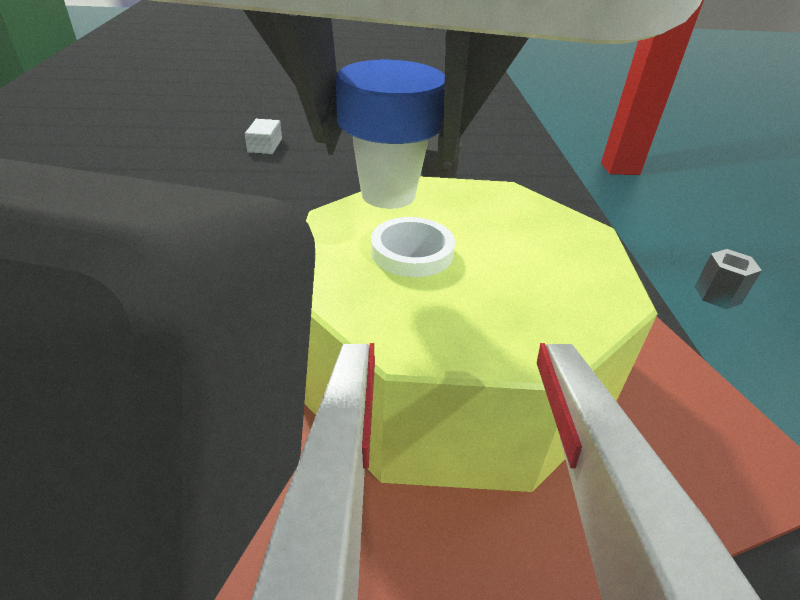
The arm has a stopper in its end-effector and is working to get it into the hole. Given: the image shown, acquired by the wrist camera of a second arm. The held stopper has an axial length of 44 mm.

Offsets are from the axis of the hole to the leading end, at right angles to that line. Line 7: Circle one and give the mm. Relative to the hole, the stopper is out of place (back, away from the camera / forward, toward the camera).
Forward, toward the camera, 6.7 mm

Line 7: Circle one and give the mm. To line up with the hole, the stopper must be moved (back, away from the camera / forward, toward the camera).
Back, away from the camera, 6.7 mm

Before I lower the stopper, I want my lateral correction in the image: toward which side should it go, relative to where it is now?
The right.

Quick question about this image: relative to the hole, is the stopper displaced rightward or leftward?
It's displaced leftward.

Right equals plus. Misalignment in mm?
-10.8 mm
